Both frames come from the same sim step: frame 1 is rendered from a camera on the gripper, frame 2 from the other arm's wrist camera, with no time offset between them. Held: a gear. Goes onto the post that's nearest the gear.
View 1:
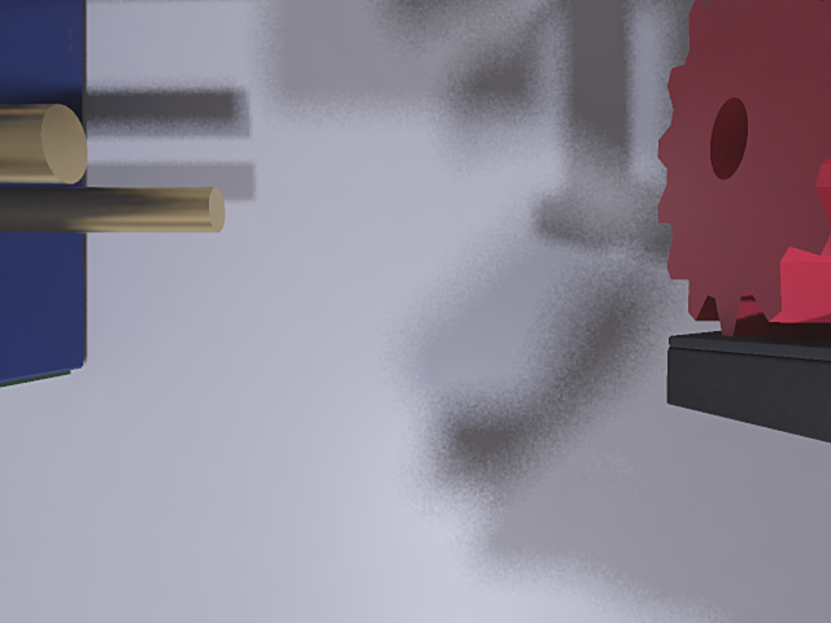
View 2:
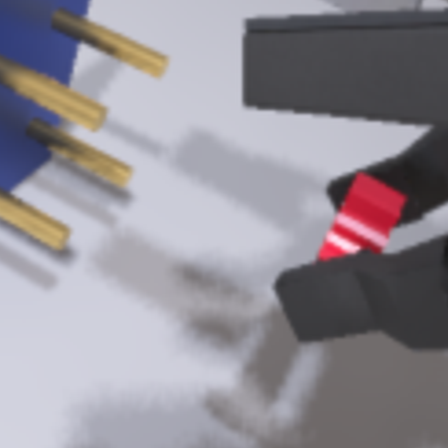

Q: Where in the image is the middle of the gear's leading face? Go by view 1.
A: (727, 139)
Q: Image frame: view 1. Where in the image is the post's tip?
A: (65, 144)
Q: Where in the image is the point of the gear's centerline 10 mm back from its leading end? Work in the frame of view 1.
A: (807, 138)
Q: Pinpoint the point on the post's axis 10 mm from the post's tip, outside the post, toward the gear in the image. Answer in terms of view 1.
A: (142, 144)
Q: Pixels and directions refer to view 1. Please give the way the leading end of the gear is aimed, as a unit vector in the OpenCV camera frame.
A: [-1.00, -0.01, 0.03]
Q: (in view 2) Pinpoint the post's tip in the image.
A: (100, 119)
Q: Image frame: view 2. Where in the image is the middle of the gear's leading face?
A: (323, 242)
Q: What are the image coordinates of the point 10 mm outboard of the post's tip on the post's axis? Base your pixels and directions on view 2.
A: (126, 132)
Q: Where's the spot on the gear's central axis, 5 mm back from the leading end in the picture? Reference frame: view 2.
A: (337, 250)
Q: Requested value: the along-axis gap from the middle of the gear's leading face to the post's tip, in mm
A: 85 mm
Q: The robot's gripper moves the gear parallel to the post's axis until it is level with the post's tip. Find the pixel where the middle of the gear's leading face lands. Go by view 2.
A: (100, 124)
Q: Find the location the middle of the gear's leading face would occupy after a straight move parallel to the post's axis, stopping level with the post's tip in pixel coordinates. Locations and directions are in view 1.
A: (77, 142)
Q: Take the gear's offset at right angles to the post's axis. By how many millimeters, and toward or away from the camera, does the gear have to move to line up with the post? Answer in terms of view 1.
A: 3 mm toward the camera.
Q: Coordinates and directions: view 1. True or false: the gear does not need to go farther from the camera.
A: True
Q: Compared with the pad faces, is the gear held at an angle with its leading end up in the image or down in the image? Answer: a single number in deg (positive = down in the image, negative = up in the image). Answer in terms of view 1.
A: 0
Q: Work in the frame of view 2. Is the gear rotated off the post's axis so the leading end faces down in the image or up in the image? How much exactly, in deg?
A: 0°
